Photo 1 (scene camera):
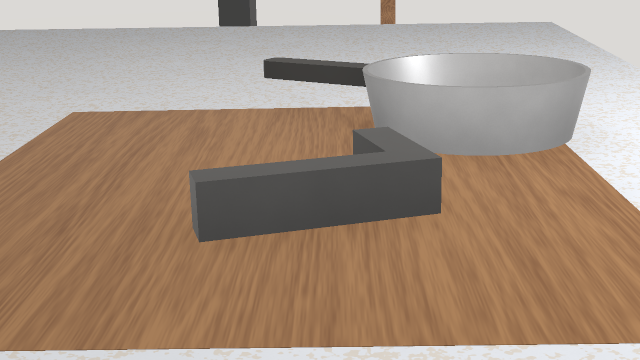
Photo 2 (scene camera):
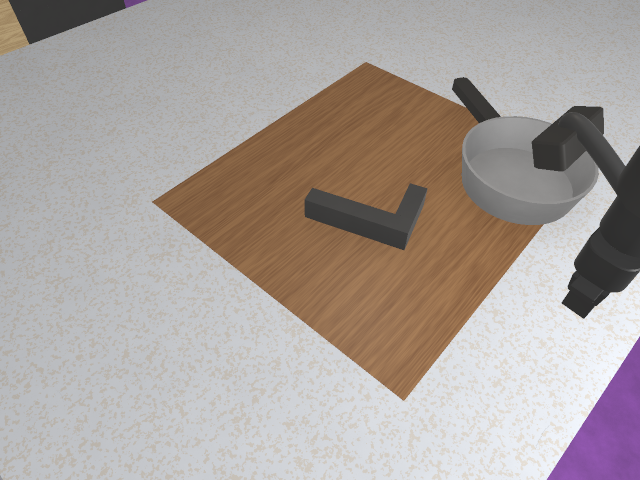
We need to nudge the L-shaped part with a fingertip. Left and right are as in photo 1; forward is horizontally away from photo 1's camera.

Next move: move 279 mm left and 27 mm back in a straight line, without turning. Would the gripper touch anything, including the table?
No.
